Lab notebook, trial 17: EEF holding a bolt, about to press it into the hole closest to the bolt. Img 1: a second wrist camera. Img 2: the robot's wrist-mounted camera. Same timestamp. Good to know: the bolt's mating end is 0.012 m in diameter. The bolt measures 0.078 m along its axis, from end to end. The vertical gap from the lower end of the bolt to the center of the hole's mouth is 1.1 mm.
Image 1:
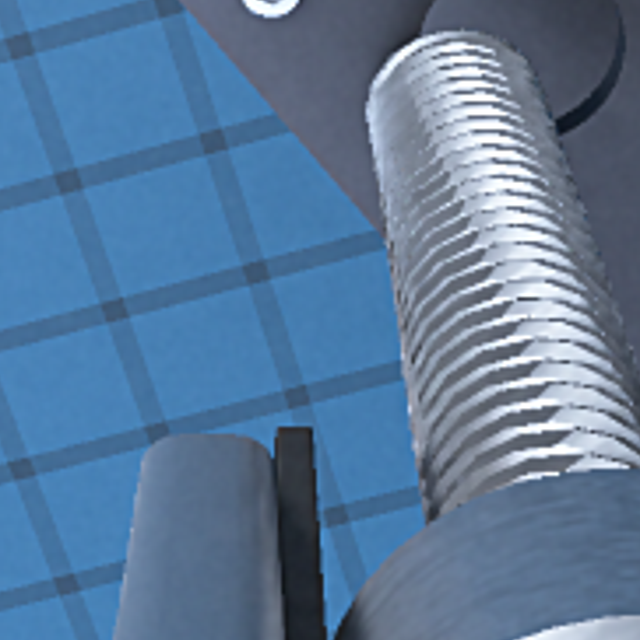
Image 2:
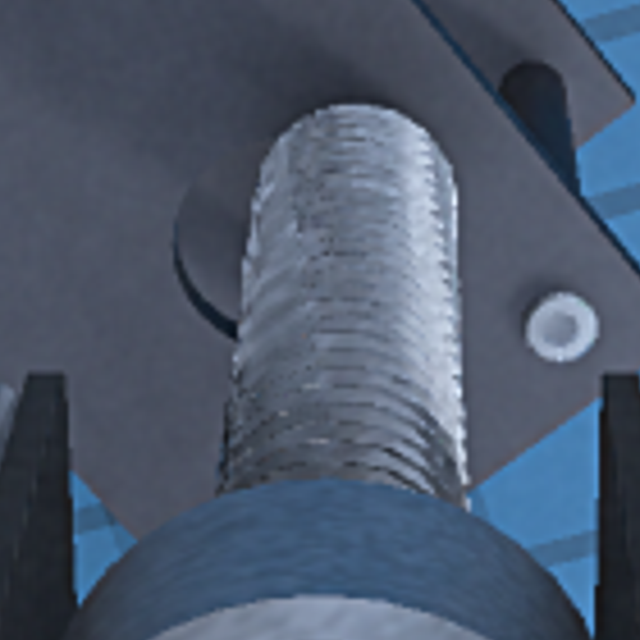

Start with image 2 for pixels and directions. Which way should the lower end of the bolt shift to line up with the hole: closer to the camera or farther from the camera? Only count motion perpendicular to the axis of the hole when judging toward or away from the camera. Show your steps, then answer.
Image 2: tip at (355, 194), hole at (285, 247)
Image 1: tip at (456, 108), hole at (521, 49)
Let g be the gap along the axis, d the offset away from image 2's camera, and s the offset to the right in image 2
s ≈ 3.9 mm
In image 2 it looks -3.6 mm out along the axis: 0.34 g + 0.94 d - 0.03 s = -3.6
In image 1 it looks 2.4 mm out along the axis: 0.37 g - 0.85 d - 0.38 s = 2.4
Solving: g = 1.1 mm, d = -4.1 mm
Final answer: Farther

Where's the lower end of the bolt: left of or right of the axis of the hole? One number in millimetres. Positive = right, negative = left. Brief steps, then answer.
Tip at (355, 194), hole at (285, 247)
Gap along the axis ≈ 1.1 mm
Pushed straight in, it lands at (356, 188)
Its miss has a component of 66.0 px right
Scale that way ≈ 16.76 px/mm
Offset = 66.0 / 16.76 = 3.9 mm
Final answer: 3.9
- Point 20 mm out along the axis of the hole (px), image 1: (560, 169)
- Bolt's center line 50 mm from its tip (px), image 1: (548, 500)
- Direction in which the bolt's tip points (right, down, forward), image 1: [0.00, -0.41, 0.91]
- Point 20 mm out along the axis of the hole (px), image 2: (271, 373)
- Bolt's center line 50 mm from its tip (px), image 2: (337, 560)
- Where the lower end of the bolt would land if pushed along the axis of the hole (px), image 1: (454, 102)
